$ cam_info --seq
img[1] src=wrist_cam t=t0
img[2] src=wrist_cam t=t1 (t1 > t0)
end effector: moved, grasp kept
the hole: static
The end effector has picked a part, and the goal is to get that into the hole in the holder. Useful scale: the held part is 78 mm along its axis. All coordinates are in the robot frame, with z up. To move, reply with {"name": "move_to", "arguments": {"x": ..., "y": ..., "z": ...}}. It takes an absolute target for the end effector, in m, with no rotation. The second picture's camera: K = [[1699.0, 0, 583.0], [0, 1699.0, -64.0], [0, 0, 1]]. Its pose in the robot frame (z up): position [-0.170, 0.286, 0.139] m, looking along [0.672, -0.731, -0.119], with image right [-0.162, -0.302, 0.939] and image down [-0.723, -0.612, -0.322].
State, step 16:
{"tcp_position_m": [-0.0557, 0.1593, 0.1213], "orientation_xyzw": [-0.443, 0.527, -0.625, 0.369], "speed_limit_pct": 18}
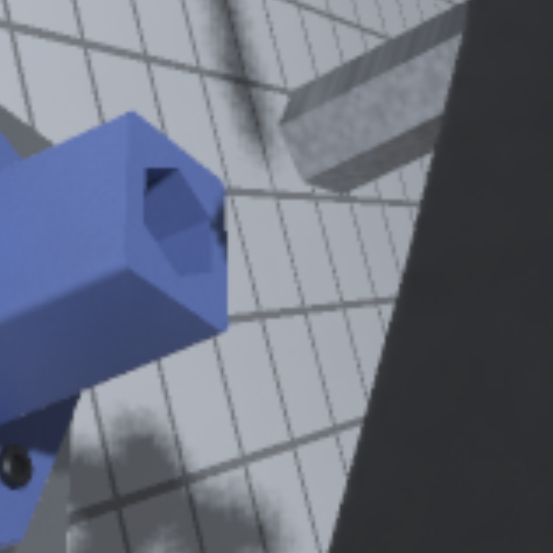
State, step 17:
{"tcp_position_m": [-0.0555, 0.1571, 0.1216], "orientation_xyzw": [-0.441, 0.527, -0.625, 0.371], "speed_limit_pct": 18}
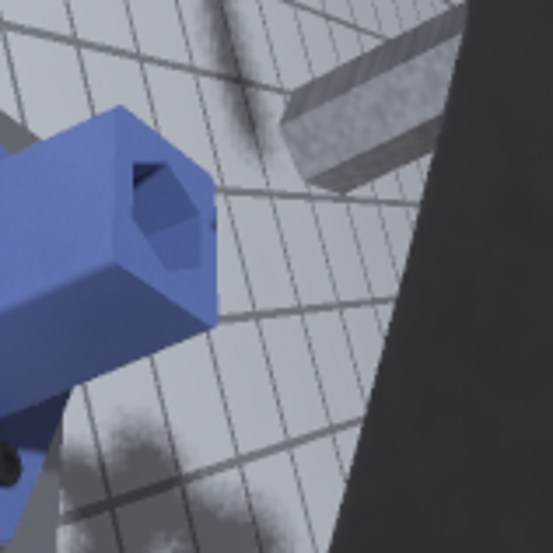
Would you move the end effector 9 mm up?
{"name": "move_to", "arguments": {"x": -0.0555, "y": 0.1571, "z": 0.1306}}
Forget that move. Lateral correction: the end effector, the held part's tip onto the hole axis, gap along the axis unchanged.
{"name": "move_to", "arguments": {"x": -0.0552, "y": 0.1557, "z": 0.1218}}
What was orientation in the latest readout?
[-0.441, 0.527, -0.625, 0.371]
